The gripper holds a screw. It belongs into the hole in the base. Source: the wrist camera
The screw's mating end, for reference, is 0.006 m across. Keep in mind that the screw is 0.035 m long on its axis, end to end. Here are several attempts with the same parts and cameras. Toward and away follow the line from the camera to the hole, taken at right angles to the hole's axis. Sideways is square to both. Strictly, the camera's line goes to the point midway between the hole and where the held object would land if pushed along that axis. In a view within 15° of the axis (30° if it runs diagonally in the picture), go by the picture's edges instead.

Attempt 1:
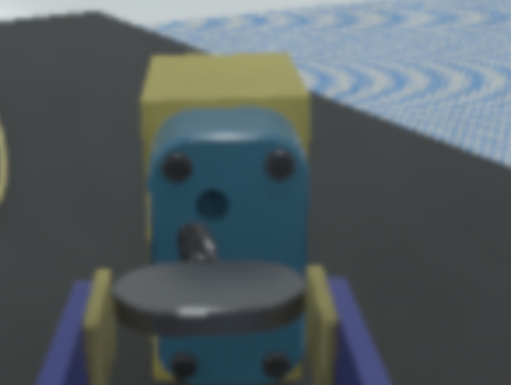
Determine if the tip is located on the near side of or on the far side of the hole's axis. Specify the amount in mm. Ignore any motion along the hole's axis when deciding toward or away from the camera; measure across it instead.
far side, 1 mm

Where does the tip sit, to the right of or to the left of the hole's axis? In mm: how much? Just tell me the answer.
left, 3 mm

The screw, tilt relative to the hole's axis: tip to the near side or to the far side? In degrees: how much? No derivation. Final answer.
far side, 5°

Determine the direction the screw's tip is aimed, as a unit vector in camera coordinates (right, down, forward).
[-0.03, -0.32, 0.95]

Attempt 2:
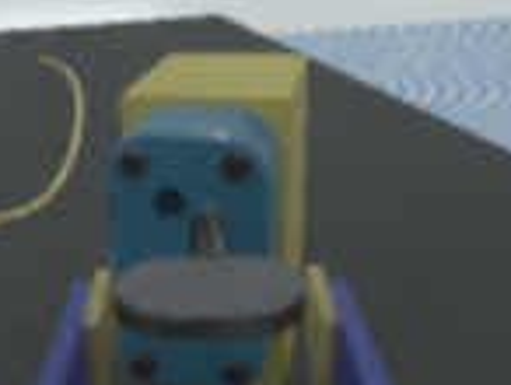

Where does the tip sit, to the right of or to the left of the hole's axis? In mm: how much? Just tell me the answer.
right, 7 mm

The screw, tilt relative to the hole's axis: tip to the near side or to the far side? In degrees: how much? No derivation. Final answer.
far side, 5°

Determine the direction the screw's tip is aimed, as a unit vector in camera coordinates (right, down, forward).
[0.06, -0.40, 0.91]

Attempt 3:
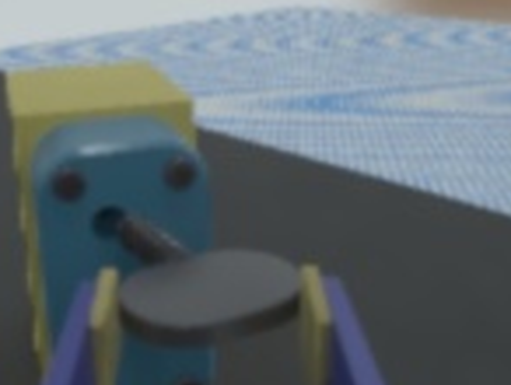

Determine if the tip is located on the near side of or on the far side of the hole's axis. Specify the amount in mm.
far side, 2 mm

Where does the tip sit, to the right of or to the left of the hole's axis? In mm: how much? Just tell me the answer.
right, 3 mm

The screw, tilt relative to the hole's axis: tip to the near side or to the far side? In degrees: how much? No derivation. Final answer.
near side, 7°

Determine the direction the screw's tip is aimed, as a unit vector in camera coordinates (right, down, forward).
[-0.44, -0.36, 0.83]

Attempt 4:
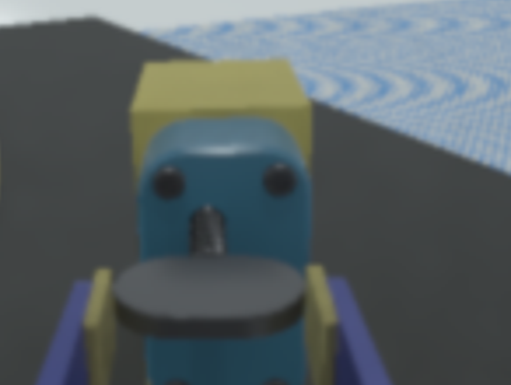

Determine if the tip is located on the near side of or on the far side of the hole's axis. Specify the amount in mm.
0 mm

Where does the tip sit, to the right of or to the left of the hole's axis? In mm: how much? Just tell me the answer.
0 mm

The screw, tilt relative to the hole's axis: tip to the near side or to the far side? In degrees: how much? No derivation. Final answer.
0°

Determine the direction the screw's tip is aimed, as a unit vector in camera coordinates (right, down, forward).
[0.06, -0.40, 0.91]

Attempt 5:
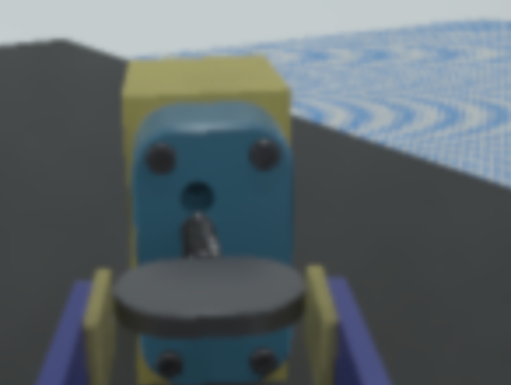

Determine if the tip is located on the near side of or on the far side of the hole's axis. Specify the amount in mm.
far side, 2 mm

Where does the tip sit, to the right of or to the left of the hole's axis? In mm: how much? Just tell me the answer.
left, 1 mm

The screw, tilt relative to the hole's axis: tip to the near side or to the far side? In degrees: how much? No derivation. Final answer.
0°

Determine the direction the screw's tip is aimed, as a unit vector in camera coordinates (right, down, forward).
[-0.01, -0.37, 0.93]

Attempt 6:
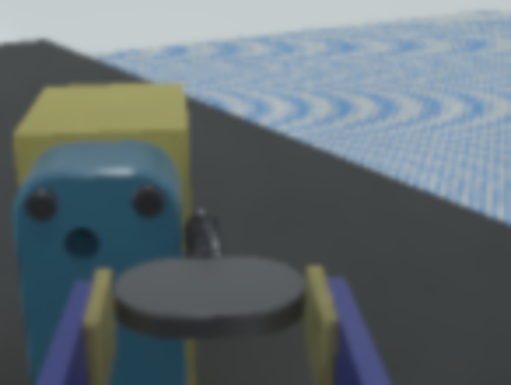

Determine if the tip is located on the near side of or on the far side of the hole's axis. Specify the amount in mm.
near side, 5 mm

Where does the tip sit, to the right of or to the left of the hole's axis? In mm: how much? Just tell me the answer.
right, 20 mm

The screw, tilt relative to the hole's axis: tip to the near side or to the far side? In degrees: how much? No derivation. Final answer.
0°

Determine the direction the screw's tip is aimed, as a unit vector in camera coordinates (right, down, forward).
[0.02, -0.38, 0.93]

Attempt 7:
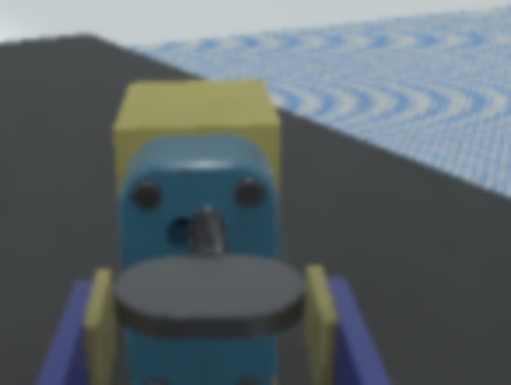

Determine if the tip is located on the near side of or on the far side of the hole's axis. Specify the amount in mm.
near side, 6 mm

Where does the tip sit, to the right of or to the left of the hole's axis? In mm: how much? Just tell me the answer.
right, 4 mm

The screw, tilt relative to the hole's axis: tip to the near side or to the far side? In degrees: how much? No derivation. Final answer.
near side, 1°

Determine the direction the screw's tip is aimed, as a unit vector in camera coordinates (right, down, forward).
[0.06, -0.40, 0.91]

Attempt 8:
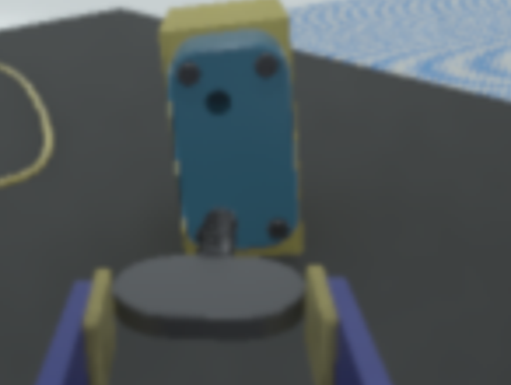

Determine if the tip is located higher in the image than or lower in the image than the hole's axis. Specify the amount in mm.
lower, 5 mm

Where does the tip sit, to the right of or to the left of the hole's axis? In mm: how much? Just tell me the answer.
0 mm

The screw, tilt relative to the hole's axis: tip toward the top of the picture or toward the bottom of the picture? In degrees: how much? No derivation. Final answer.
0°

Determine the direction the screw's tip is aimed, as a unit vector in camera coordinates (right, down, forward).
[0.14, -0.40, 0.90]
